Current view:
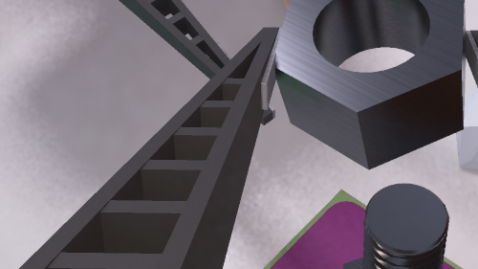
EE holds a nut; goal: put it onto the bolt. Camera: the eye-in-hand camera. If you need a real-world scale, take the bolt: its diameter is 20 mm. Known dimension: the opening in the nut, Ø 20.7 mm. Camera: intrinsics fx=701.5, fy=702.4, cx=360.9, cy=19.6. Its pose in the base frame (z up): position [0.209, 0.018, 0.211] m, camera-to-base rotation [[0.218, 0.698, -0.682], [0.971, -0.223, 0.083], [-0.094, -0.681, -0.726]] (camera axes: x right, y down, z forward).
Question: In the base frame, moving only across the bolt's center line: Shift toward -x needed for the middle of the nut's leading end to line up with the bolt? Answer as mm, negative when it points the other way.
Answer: -2
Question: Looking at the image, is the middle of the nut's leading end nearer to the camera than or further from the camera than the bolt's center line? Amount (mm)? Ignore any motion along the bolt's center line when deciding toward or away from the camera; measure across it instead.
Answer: 1 mm nearer
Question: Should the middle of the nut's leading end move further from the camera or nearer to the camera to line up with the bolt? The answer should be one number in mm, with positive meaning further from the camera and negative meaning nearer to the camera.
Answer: 1
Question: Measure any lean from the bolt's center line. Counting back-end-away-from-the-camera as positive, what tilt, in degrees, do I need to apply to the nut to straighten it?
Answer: 8 degrees
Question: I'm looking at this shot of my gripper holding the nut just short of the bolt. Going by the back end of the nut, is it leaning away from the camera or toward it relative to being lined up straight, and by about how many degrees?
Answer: Toward the camera, 8°
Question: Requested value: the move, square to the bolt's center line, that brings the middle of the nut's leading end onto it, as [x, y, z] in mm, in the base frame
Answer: [1.5, 7.1, -0.8]
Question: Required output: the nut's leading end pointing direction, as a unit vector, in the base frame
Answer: [0.03, 0.02, -1.00]
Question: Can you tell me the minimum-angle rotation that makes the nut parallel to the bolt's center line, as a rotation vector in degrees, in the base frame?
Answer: [-9, -5, 0]
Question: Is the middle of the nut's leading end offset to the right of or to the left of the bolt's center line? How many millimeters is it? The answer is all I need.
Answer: 7 mm left
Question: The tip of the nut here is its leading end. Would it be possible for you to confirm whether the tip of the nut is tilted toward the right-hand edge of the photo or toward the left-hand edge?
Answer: It is tilted toward the right-hand edge.
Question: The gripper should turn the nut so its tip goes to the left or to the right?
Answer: So the tip goes to the left.
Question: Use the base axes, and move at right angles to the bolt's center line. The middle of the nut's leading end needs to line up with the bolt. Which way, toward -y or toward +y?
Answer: +y
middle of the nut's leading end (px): (380, 87)
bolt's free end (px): (406, 215)
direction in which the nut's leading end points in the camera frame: [0.12, 0.69, 0.71]
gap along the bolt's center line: 41 mm
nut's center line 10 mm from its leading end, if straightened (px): (382, 48)
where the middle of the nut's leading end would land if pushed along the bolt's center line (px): (375, 215)
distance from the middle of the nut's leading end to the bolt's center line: 7 mm
